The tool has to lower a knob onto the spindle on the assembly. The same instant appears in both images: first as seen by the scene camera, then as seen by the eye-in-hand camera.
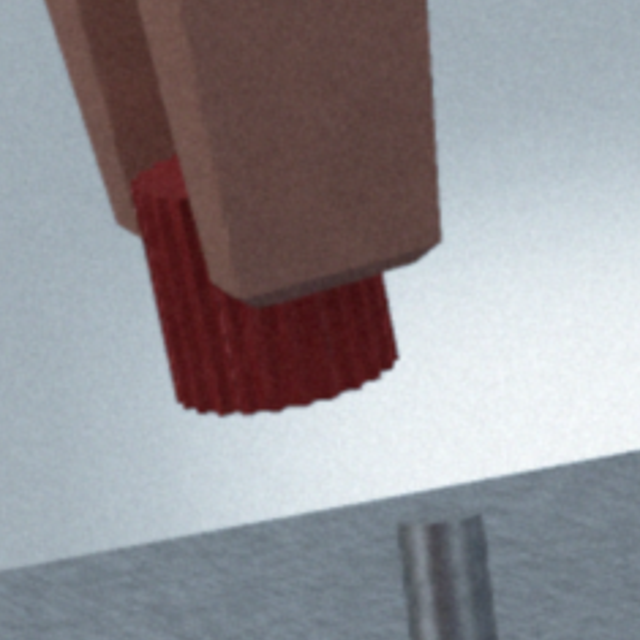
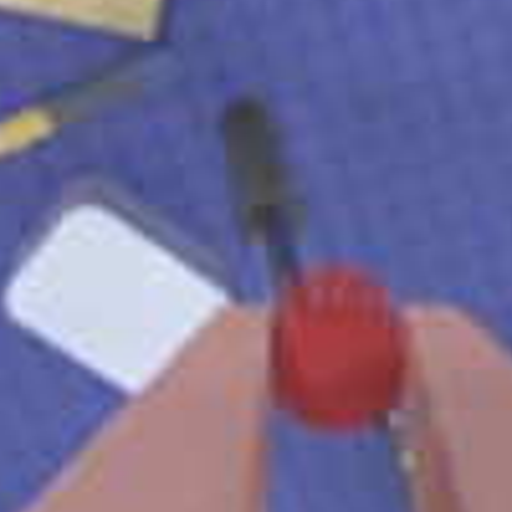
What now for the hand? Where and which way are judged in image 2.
Swing the knob's rear end 5 deg right and 8 deg farther from the camera, pivoting on its leading end. Move the knob 5.9 mm left and 9.2 mm farther from the camera. Then guide it straight on.
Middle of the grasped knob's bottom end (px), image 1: [288, 376]
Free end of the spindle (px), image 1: [439, 515]
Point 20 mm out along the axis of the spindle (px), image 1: [411, 278]
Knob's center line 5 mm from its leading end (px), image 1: [276, 319]
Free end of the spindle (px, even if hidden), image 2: [299, 344]
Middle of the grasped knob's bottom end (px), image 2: [333, 322]
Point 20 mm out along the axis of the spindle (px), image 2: [315, 408]
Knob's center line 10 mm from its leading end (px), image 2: [334, 347]
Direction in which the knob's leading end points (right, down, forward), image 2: [0.00, -0.25, 0.97]
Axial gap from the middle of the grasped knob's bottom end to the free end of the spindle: 13.1 mm
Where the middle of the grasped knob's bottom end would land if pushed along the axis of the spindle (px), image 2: [321, 285]
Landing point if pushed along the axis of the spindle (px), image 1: [307, 531]

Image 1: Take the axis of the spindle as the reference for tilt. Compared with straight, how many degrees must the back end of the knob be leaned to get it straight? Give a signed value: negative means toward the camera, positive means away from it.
+9°

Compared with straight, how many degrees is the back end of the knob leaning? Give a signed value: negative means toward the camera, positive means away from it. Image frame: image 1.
-9°

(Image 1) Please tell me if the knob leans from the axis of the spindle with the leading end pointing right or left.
Right

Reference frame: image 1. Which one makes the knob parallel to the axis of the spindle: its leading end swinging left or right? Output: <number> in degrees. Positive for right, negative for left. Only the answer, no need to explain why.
-4
